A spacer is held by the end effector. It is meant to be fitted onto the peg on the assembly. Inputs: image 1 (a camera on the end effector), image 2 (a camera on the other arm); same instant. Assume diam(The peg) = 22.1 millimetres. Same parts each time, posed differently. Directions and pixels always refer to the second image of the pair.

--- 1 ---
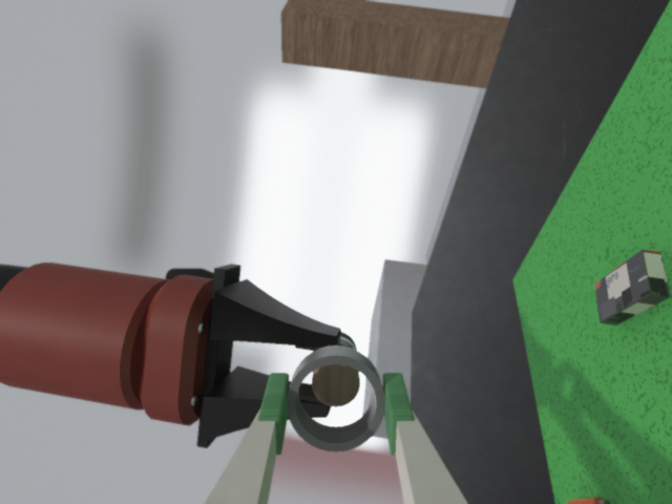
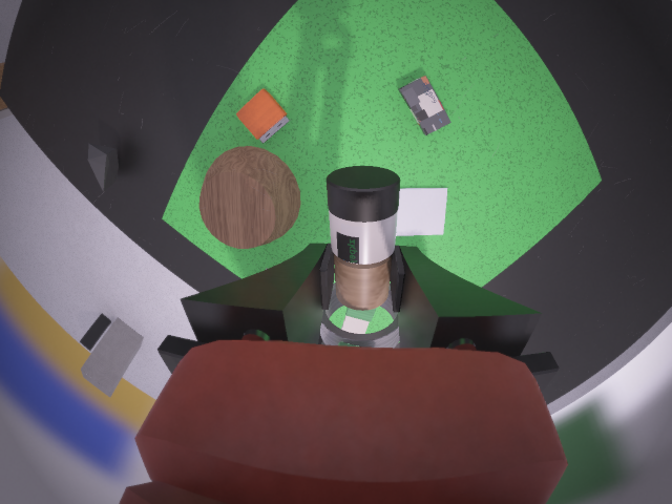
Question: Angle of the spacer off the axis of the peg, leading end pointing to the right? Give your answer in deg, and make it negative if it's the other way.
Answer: 0

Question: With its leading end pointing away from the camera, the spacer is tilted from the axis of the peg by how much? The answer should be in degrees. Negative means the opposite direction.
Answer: 0
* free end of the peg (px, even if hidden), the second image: (362, 294)
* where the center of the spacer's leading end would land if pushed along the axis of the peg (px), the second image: (362, 294)
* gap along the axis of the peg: 6.3 mm

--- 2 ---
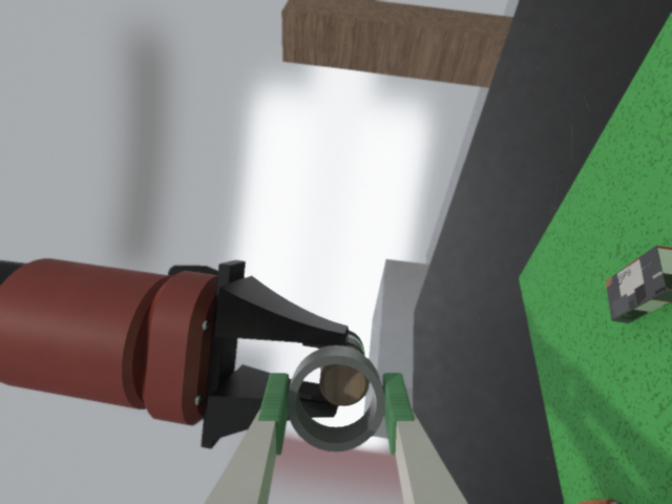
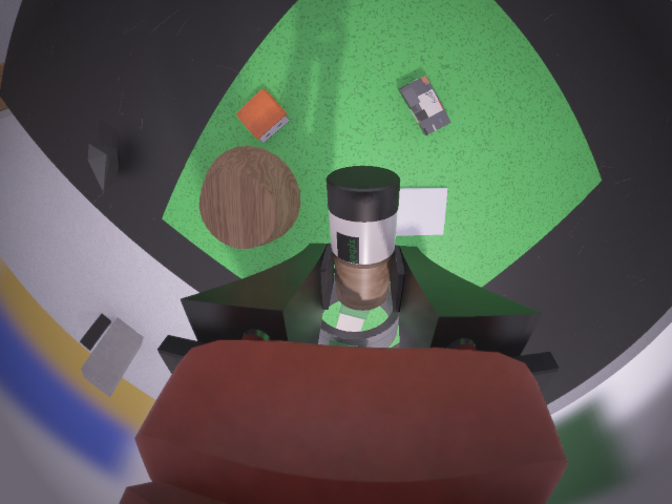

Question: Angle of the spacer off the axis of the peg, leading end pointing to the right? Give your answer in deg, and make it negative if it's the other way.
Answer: 0

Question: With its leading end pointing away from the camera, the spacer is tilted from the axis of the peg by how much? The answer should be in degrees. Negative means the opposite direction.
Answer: 0
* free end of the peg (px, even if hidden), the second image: (362, 294)
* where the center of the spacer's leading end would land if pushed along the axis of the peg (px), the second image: (354, 300)
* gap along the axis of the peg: 0.6 mm

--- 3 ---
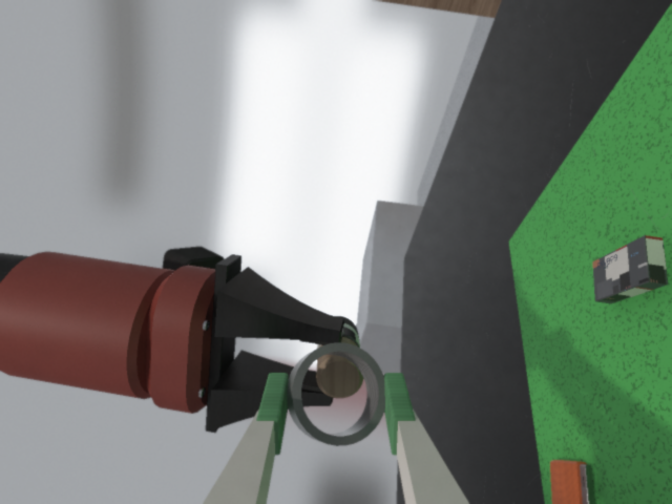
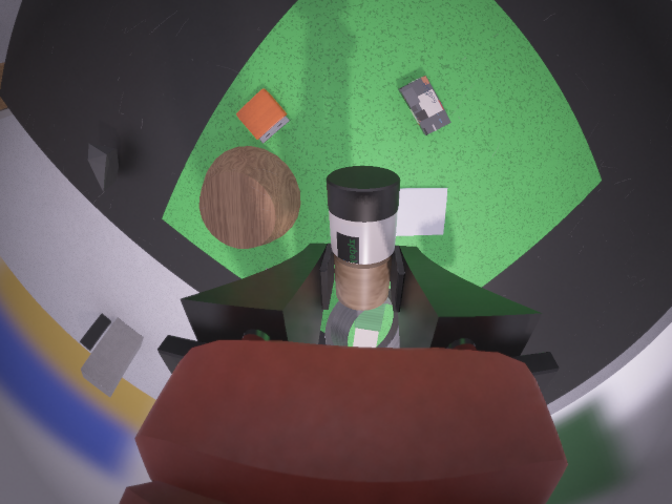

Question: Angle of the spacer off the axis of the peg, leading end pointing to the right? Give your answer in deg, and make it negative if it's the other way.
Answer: -31

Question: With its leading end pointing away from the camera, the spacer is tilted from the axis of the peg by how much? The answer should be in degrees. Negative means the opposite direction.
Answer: -12
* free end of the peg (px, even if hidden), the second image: (362, 294)
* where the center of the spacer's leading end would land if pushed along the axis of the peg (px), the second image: (360, 301)
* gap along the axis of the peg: 12.5 mm

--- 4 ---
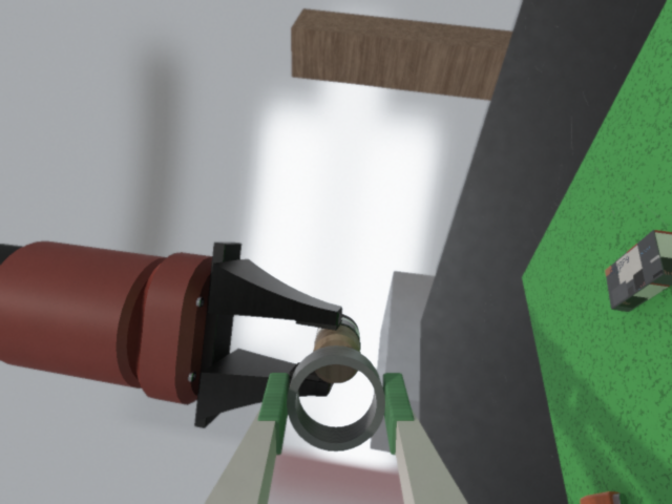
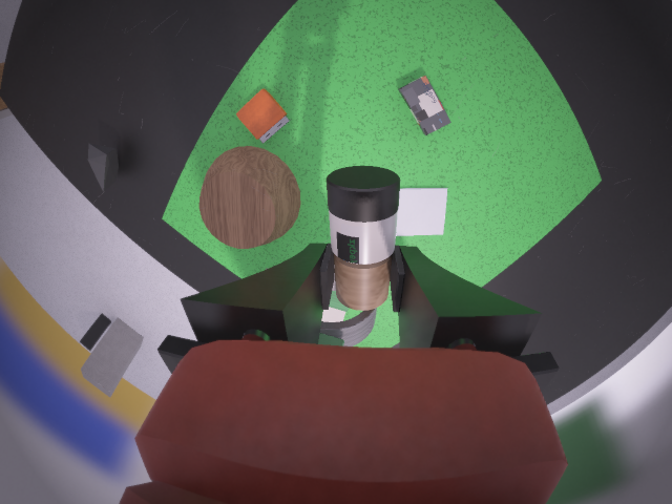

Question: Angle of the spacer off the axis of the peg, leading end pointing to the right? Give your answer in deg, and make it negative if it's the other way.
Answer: 2

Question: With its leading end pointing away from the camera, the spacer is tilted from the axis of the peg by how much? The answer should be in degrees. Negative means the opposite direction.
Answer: -2
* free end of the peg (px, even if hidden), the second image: (362, 294)
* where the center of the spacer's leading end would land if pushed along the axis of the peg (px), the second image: (332, 291)
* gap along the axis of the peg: 0.9 mm

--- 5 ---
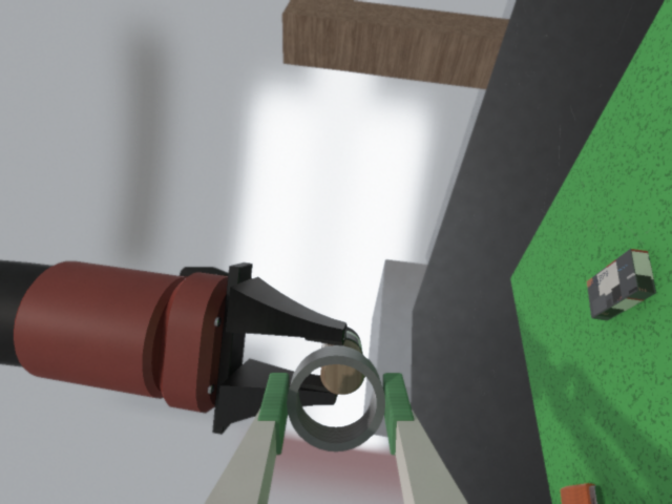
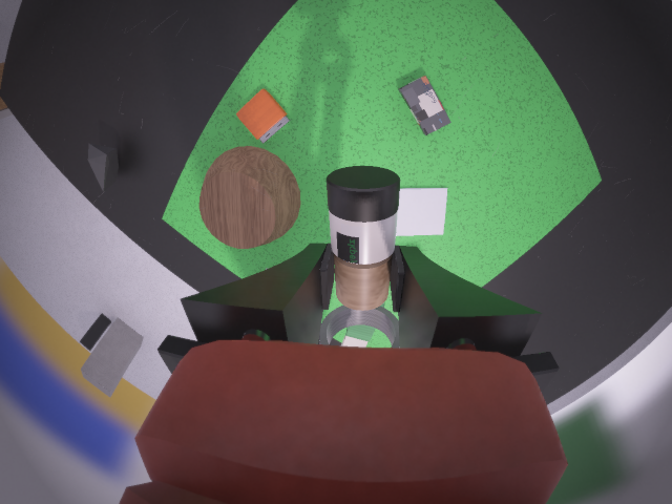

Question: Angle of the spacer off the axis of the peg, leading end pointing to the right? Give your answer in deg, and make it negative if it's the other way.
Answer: 0

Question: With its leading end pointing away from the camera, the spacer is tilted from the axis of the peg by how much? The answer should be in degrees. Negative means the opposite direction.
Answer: 0
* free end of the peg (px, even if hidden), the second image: (362, 294)
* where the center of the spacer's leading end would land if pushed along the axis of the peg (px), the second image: (361, 300)
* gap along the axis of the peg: 21.2 mm
